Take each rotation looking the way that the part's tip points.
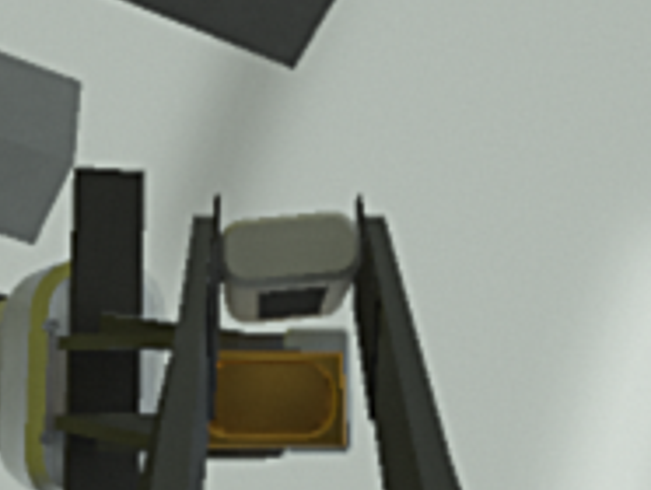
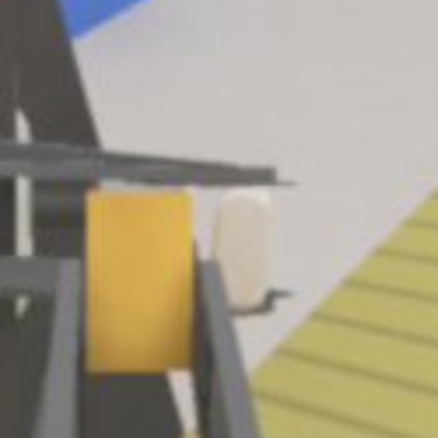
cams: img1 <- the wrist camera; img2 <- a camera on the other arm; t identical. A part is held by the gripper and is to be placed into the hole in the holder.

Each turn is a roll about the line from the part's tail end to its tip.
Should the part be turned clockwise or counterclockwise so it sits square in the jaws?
Clockwise
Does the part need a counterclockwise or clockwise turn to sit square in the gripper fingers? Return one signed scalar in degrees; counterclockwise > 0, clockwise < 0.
-6
